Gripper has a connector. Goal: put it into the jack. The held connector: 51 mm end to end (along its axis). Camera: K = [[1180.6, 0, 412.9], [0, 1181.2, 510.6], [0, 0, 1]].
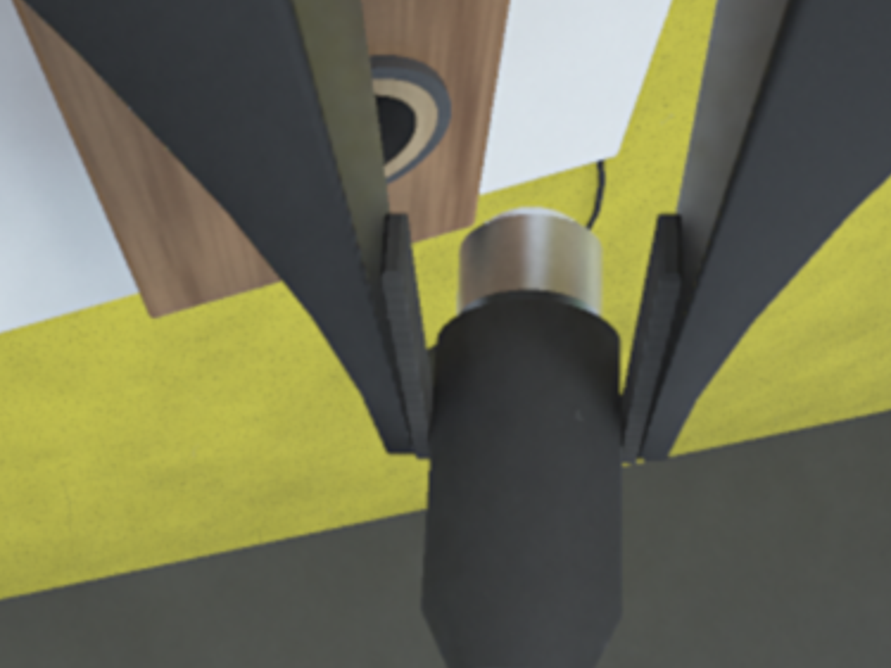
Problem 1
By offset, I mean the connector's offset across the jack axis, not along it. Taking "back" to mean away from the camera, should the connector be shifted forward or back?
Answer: forward

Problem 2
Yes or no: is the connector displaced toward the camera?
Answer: No

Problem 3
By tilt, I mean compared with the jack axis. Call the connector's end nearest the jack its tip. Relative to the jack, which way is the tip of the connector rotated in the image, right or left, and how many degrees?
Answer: Right, 20 degrees

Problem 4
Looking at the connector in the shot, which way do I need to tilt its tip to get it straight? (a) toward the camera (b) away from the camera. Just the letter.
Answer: a

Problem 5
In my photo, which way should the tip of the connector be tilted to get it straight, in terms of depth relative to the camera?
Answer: Toward the camera

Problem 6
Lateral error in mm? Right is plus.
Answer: 15.5 mm

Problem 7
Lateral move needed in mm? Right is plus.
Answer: -15.5 mm
